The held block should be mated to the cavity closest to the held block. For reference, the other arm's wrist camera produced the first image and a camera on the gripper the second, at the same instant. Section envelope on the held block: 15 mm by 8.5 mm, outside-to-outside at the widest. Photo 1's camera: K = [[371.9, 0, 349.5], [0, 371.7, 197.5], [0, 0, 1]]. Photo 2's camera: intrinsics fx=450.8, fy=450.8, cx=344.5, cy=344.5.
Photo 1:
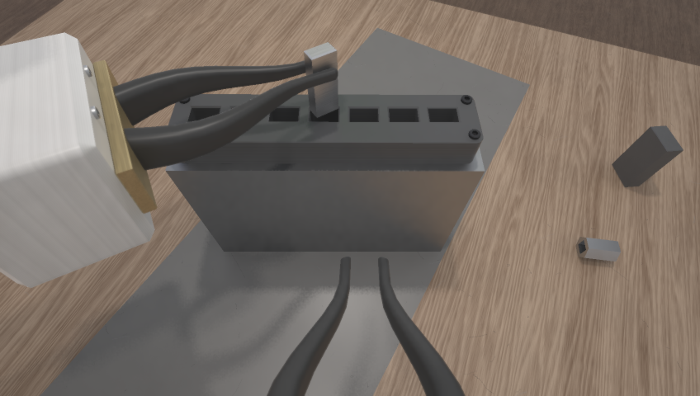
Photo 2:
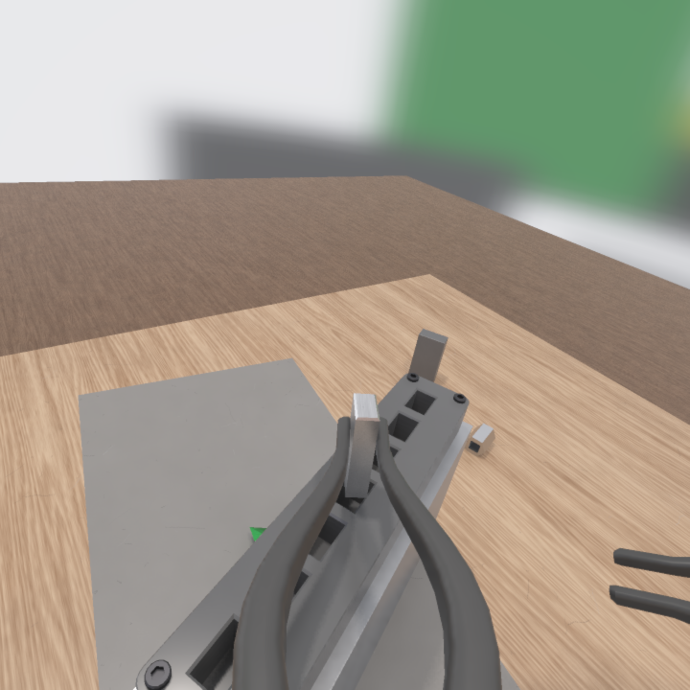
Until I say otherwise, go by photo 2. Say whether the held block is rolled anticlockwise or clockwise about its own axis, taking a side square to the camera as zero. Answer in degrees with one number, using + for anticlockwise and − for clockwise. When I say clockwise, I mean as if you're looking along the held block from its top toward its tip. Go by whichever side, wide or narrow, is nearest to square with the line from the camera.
9.8

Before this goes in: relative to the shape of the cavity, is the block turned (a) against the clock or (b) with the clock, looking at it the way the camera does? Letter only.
a

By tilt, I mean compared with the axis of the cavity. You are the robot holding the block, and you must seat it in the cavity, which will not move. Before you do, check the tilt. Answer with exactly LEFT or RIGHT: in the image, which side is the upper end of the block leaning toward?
LEFT

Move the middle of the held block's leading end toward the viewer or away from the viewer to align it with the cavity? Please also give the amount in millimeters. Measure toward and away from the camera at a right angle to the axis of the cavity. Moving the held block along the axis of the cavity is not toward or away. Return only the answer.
0.3 mm toward

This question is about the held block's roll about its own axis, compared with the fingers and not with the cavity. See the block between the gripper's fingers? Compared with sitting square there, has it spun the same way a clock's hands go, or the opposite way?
It has spun the opposite way to a clock's hands, by 3.7°.

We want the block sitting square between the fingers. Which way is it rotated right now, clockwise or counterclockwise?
Right now it's rotated counterclockwise, by 3.7°.

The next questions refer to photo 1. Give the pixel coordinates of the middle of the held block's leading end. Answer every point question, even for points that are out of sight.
[324, 110]

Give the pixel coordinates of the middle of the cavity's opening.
[323, 114]

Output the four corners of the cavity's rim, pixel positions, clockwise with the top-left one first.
[309, 107], [338, 107], [338, 120], [308, 120]

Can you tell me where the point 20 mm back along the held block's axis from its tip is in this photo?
[322, 82]

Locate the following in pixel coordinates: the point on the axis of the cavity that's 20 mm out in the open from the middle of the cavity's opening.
[322, 88]

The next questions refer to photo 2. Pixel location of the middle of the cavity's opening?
[353, 489]

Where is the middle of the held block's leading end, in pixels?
[354, 483]

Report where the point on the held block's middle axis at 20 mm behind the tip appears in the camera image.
[360, 447]

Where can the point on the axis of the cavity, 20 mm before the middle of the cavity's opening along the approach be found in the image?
[360, 455]

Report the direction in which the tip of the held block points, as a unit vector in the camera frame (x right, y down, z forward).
[-0.09, 0.85, 0.51]

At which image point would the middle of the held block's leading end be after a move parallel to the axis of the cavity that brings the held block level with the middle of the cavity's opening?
[353, 489]

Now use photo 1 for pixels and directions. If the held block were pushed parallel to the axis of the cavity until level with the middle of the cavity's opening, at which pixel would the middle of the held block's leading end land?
[324, 113]
